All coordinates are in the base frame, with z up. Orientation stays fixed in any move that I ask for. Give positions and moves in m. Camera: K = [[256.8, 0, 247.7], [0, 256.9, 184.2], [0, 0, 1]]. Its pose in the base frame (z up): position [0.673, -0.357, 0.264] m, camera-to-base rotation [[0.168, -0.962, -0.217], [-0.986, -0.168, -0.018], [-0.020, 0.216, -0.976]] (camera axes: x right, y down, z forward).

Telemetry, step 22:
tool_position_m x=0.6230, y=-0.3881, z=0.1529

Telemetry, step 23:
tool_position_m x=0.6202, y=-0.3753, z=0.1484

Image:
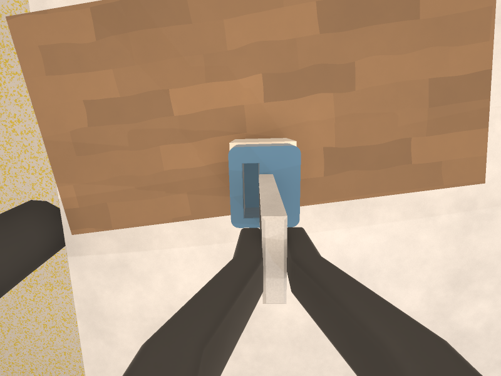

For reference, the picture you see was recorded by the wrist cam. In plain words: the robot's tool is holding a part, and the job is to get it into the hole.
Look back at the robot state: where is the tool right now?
x=0.6202, y=-0.3753, z=0.1484

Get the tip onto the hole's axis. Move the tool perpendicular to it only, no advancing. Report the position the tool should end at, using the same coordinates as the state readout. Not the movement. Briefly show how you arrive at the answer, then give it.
Now at x=0.6202, y=-0.3753, z=0.1484
Move by x=0.0046, y=0.0127, z=0.0000
x: 0.6202 + 0.0046 = 0.6248
y: -0.3753 + 0.0127 = -0.3626
z: 0.1484 + 0.0000 = 0.1484
Answer: x=0.6248, y=-0.3626, z=0.1484
